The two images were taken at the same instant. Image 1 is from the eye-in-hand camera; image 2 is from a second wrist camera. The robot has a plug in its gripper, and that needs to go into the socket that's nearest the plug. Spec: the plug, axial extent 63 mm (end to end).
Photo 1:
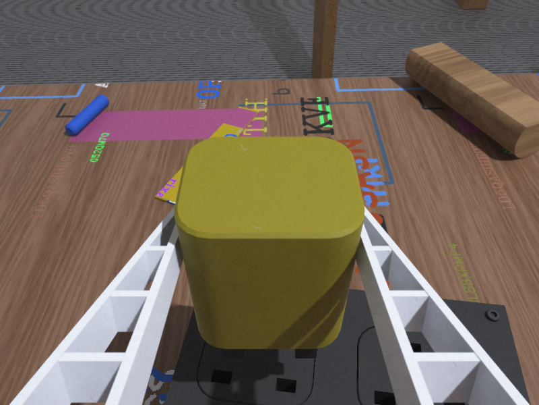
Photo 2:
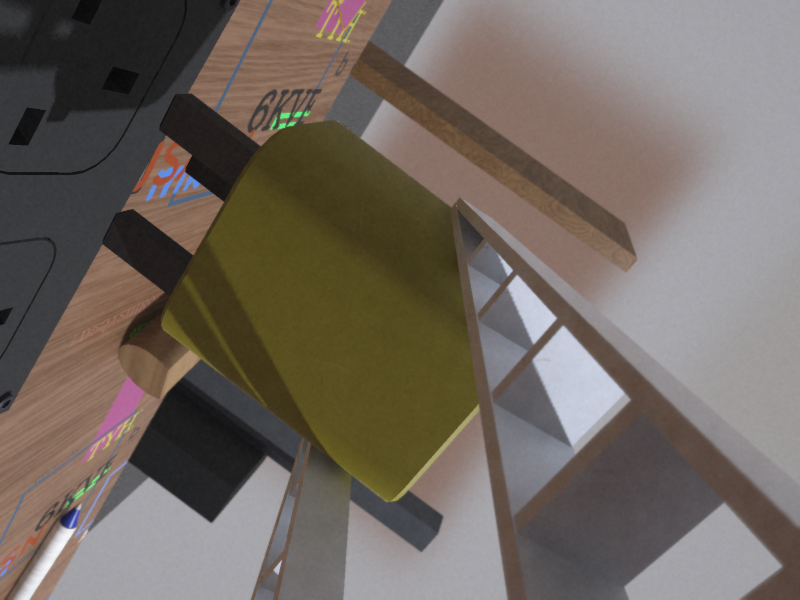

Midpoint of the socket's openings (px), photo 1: (258, 354)
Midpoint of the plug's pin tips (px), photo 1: (269, 325)
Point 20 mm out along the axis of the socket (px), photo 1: (255, 324)
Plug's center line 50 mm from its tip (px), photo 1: (269, 218)
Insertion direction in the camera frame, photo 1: [0.03, 0.71, 0.70]
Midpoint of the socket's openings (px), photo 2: (95, 74)
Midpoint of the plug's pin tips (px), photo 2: (176, 163)
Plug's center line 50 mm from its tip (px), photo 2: (411, 342)
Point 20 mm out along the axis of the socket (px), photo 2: (191, 144)
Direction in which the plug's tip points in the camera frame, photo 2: [-0.79, -0.61, 0.02]
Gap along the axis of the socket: 19.0 mm
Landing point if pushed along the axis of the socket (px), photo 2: (87, 98)
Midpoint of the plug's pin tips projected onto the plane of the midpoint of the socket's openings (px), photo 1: (270, 353)
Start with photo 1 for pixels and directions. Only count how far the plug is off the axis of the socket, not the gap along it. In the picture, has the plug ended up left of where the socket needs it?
No
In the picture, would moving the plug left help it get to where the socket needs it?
Yes
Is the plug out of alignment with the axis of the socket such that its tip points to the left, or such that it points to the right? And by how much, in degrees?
Left, 1 degree
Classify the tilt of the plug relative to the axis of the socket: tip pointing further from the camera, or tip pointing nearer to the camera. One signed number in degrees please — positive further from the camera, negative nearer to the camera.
0
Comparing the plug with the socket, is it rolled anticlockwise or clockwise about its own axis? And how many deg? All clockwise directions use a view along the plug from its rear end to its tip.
Anticlockwise, 8 degrees
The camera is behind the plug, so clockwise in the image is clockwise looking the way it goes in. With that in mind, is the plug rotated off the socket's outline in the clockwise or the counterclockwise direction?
It's rotated off in the counterclockwise direction.
